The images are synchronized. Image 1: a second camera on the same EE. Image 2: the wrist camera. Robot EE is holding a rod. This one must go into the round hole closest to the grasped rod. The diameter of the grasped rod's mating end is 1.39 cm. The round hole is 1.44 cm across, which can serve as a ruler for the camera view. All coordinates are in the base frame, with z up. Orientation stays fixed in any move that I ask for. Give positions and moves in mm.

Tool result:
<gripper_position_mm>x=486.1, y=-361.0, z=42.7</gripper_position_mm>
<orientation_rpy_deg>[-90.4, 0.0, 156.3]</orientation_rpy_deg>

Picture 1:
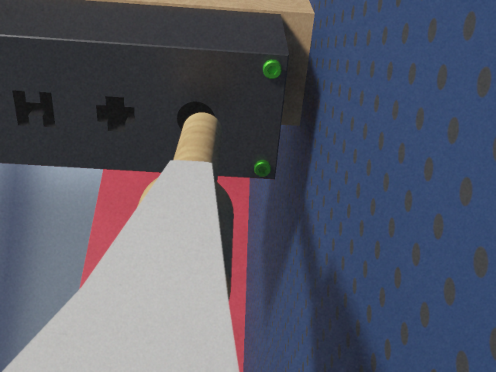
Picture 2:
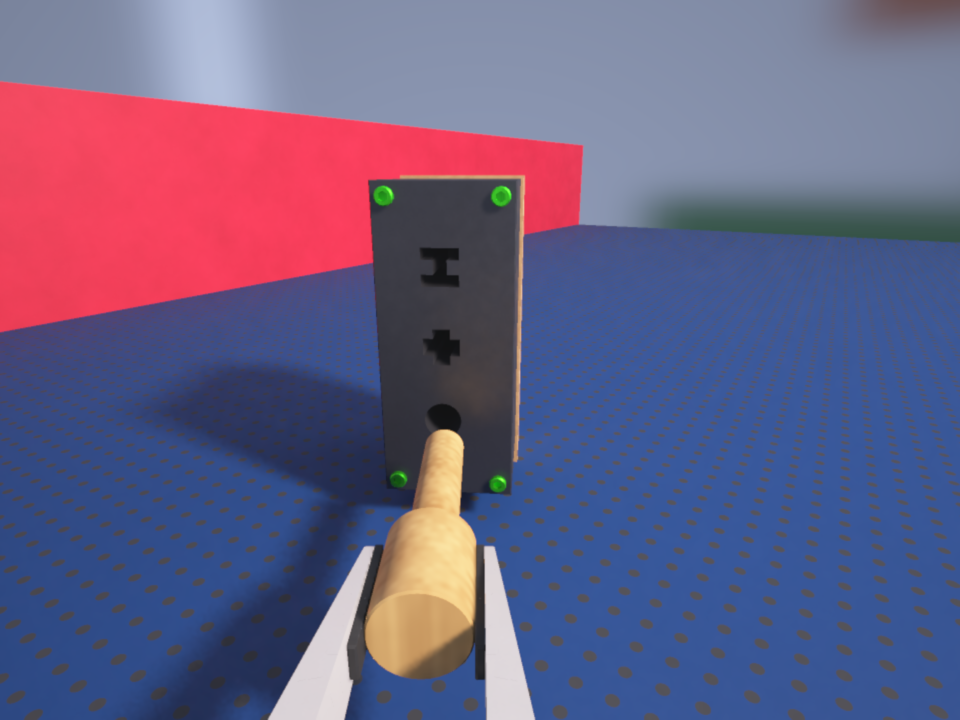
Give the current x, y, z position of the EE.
x=486.1, y=-361.0, z=42.7
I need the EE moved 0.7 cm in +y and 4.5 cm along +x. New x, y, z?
x=531.1, y=-354.0, z=42.7
